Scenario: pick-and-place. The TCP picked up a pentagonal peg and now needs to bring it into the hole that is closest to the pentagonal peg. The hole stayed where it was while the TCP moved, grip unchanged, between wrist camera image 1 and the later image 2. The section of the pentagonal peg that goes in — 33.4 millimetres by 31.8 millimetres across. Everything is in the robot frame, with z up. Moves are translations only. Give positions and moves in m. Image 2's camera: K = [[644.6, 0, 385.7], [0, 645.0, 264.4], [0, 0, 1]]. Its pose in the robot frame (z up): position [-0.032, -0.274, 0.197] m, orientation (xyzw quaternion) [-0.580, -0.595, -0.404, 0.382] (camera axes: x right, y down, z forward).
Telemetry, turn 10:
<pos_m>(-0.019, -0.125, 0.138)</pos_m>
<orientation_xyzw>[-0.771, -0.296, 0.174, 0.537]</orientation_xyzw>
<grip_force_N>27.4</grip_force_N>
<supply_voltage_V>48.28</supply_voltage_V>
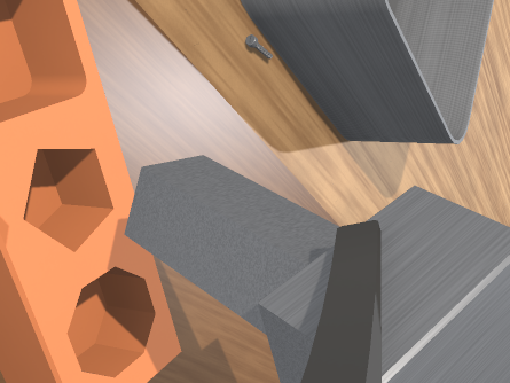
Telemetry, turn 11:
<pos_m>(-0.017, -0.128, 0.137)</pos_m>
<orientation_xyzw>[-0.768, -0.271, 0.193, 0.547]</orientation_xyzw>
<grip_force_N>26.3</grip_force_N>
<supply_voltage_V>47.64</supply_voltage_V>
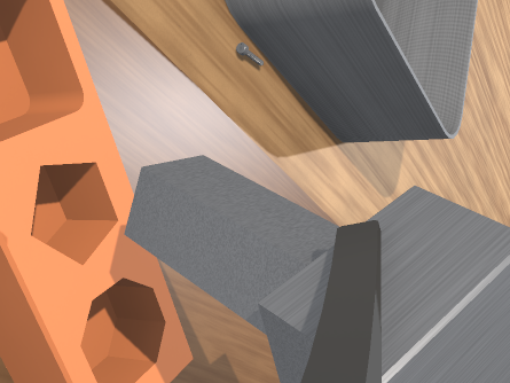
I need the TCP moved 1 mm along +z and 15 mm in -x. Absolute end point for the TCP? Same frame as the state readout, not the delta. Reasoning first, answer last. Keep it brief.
Now at (-0.017, -0.128, 0.137)
Move by (-0.015, 0.000, 0.001)
x: -0.017 - 0.015 = -0.032
y: -0.128 + 0.000 = -0.128
z: 0.137 + 0.001 = 0.138
=> (-0.032, -0.128, 0.138)

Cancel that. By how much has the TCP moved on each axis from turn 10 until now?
(0.002, -0.003, -0.001)
